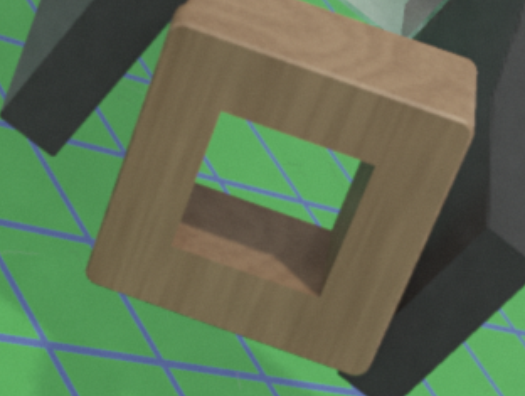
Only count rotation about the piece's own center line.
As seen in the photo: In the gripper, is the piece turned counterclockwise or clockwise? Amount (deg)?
20° counterclockwise
